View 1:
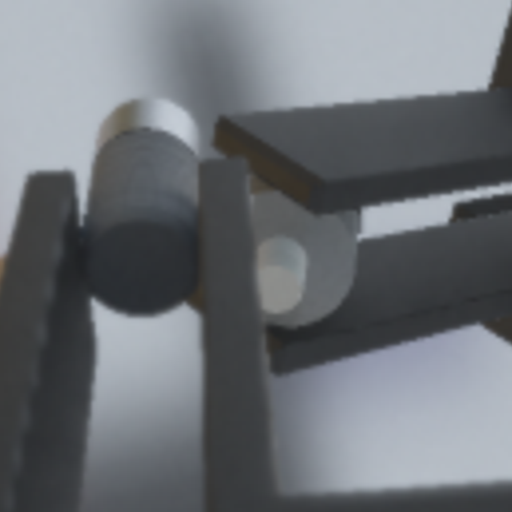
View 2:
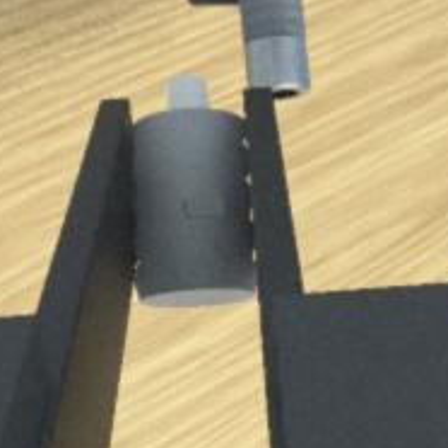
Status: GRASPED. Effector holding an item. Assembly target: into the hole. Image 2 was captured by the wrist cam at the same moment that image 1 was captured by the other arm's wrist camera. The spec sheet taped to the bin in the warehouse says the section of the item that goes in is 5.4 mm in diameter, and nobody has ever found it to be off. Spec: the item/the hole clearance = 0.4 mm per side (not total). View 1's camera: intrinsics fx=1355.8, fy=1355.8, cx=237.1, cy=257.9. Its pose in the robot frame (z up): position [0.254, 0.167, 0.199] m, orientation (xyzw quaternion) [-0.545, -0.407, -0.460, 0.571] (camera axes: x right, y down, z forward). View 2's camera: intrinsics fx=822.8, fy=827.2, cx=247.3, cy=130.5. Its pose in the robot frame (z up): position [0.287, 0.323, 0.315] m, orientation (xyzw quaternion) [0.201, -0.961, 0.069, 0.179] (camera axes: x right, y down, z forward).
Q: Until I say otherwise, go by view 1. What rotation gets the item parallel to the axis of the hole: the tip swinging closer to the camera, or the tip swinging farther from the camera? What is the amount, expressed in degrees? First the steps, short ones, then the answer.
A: Tip at (275, 289)
20 mm back along its center line: (291, 210)
If it were straight, that would be at (264, 202)
The difference has a component of 7.6 px farther from the camera
At about 8.2 px/mm, that's 7.6 / 8.2 = 0.9 mm
Its tail end leans asin(0.9 / 20) = 3° that way, so its tip points closer to the camera
So: 3° farther
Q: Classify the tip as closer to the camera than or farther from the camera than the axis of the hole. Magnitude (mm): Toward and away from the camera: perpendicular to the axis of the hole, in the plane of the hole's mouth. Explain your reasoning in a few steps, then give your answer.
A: View 1: tip at (275, 289), hole at (148, 146)
View 2: tip at (186, 82), hole at (279, 94)
Let g be the gap along the axis, d the offset away from view 1's camera, and s the offset to the right in view 1
s ≈ 11.3 mm
In view 1 it looks -13.0 mm out along the axis: 0.38 g - 0.92 d + 0.11 s = -13.0
In view 2 it looks -2.9 mm out along the axis: 0.97 g - 0.06 d - 0.22 s = -2.9
Solving: g = 0.5 mm, d = 15.7 mm
So: 15.7 mm farther
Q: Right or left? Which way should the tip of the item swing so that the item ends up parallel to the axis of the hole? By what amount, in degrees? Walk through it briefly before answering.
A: Tip at (275, 289)
20 mm back along its center line: (291, 210)
If it were straight, that would be at (264, 202)
The difference has a component of 26.3 px right
At about 9.05 px/mm, that's 26.3 / 9.05 = 2.9 mm
Its tail end leans asin(2.9 / 20) = 8° that way, so its tip points left
So: 8° right
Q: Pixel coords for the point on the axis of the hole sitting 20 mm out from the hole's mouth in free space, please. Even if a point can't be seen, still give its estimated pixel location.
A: (153, 72)
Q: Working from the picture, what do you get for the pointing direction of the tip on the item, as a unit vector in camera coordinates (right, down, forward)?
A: [-0.11, 0.42, -0.90]
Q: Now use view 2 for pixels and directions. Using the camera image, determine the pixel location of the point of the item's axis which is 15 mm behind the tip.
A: (192, 191)
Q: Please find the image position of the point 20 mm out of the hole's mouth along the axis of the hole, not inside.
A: (293, 228)
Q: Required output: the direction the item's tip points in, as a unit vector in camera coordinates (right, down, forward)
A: [-0.07, -0.94, 0.33]
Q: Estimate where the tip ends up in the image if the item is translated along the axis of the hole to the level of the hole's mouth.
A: (186, 78)
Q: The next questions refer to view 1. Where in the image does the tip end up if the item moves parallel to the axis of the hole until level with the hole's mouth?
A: (275, 292)
